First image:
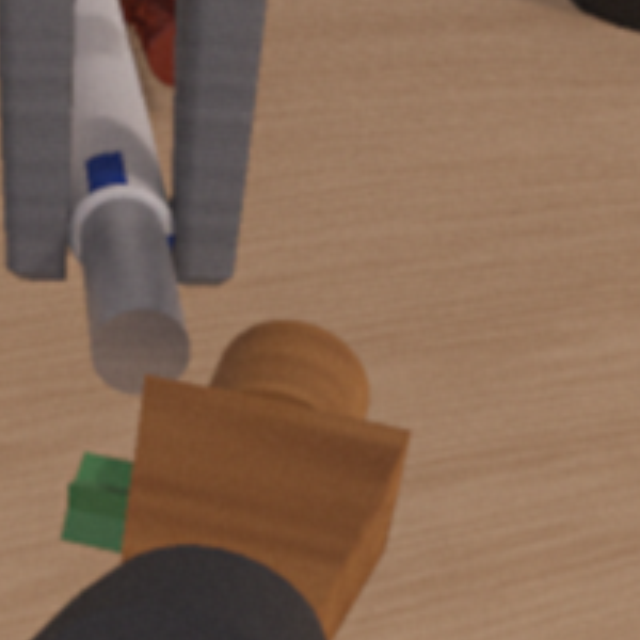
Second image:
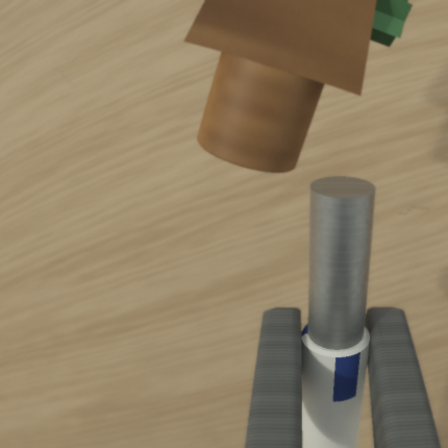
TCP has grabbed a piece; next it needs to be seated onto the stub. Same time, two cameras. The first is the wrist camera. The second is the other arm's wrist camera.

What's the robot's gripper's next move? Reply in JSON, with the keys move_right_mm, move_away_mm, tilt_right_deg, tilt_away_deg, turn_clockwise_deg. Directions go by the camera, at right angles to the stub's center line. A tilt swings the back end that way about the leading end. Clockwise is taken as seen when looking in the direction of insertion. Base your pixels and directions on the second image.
{"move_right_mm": 13.3, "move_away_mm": -0.3, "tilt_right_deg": -18, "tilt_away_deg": -1, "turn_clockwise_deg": 0}
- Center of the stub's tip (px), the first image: x=141, y=352
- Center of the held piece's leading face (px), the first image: x=292, y=387
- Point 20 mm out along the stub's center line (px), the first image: x=160, y=476
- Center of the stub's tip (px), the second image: x=342, y=186
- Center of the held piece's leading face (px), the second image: x=246, y=152
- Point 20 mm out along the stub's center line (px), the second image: x=347, y=40
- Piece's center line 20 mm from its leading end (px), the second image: x=292, y=11
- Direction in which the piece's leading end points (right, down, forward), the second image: [-0.31, 0.85, 0.42]
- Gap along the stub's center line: 5 mm
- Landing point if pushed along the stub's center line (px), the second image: x=247, y=186
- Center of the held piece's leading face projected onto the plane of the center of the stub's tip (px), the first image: x=284, y=360
